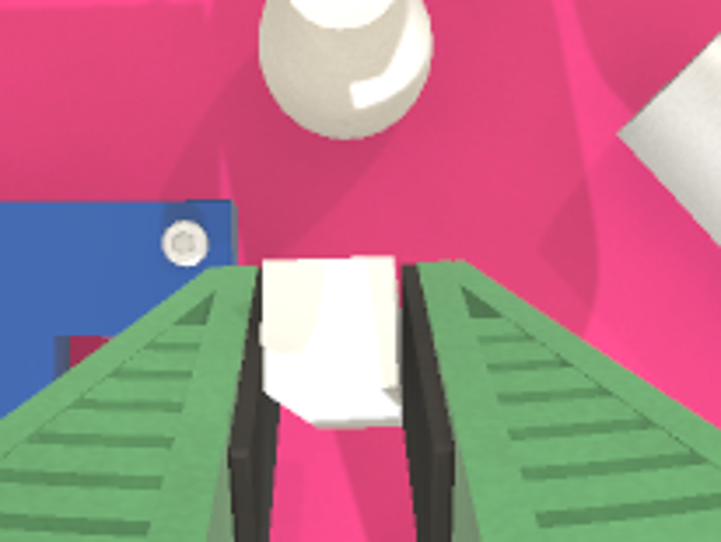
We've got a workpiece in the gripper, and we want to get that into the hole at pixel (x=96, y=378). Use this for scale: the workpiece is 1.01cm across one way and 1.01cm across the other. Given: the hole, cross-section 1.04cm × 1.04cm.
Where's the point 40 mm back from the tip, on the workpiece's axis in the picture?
[332, 332]
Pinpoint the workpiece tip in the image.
[361, 384]
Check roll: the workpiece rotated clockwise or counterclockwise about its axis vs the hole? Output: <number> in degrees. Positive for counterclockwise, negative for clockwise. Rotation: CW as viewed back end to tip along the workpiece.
0
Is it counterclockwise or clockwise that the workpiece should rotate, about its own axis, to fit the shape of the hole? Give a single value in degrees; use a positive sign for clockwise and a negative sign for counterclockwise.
0
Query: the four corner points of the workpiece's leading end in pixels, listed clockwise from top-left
[317, 343], [404, 340], [406, 426], [318, 428]
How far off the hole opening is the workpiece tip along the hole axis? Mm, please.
Can't tell exactly when looking along the axis: about 0 to 6 mm. A side view would help.
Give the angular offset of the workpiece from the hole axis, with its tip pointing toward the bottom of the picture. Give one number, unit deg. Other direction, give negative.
8
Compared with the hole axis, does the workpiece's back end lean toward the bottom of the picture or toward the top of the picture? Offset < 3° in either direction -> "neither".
Up
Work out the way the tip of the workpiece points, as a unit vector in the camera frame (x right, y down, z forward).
[0.10, 0.44, 0.89]
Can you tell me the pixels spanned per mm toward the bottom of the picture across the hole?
8.1
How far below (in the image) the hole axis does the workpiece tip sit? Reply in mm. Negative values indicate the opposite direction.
0.0
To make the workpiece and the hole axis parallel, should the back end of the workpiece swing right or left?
Right
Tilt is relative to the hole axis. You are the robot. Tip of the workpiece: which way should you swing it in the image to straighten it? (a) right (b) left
b
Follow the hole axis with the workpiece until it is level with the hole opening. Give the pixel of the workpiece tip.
[361, 383]
